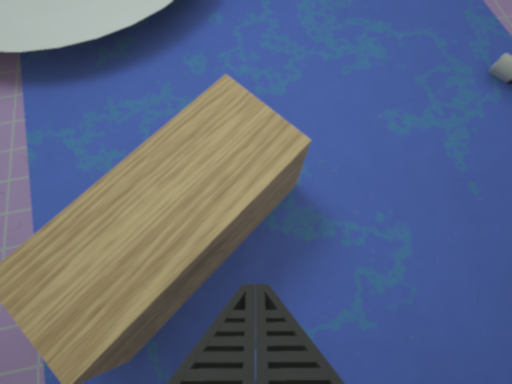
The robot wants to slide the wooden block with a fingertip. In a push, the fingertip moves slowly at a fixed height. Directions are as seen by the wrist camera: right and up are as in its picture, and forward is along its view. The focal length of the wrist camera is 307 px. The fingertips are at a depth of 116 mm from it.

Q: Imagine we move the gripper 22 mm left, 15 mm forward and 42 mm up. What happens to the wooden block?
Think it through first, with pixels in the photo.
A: The push goes from (255, 296) to (204, 187).
In the photo, it goes mostly up.
The center of mass is at (176, 220). Projected to the push's height, it's at (165, 208).
The push's line passes right of the center of mass.
Pushing up, right of the center of mass, turns it counterclockwise.
Answer: It slides, and turns counterclockwise by about 20° (seen from above).
